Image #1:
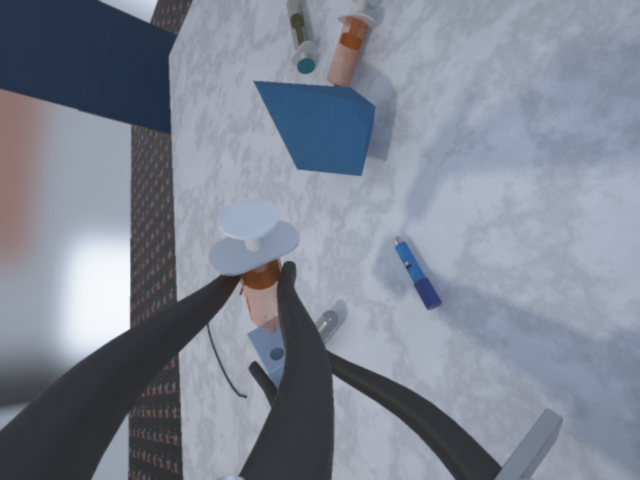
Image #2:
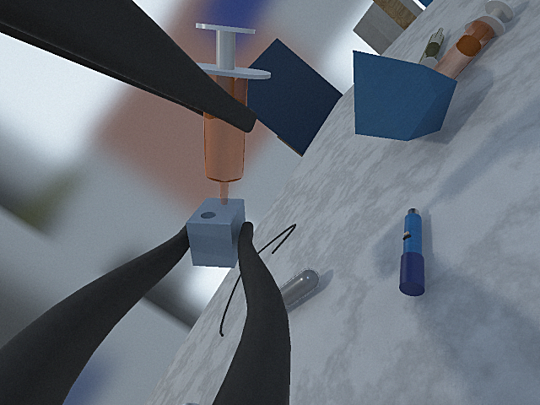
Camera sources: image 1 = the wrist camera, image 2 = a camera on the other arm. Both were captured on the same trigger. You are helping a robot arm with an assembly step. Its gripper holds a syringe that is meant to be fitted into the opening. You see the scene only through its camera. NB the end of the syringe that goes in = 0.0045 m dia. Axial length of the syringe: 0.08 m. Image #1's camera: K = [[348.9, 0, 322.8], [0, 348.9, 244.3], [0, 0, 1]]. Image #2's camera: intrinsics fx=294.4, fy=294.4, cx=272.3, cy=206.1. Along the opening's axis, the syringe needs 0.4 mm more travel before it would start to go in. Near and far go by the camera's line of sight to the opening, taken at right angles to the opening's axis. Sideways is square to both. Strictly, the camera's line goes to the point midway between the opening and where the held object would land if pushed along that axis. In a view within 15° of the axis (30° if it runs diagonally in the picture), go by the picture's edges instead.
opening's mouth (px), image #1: (277, 353)
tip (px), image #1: (272, 330)
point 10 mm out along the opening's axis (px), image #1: (272, 343)
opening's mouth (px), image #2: (208, 215)
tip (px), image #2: (224, 203)
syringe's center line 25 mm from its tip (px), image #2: (224, 158)
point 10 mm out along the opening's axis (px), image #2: (205, 196)
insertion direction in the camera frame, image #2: [0.02, 0.90, 0.43]
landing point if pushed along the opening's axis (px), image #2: (224, 203)
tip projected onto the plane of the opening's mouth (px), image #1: (272, 330)
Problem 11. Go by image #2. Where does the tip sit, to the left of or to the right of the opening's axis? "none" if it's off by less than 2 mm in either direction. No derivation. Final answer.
right
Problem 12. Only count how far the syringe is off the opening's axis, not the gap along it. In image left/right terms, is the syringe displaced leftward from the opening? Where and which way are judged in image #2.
No
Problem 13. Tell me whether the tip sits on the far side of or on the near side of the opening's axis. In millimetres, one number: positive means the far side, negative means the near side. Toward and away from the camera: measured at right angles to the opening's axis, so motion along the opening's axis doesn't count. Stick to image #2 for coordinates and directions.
11
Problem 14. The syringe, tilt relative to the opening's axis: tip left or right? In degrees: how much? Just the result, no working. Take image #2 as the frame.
5° left
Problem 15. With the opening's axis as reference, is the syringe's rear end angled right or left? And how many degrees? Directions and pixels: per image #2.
5° right
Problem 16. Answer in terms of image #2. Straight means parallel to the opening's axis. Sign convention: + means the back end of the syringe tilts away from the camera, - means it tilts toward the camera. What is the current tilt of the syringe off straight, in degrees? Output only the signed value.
-7
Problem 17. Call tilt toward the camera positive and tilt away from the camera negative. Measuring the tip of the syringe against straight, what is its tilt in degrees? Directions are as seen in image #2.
-7°
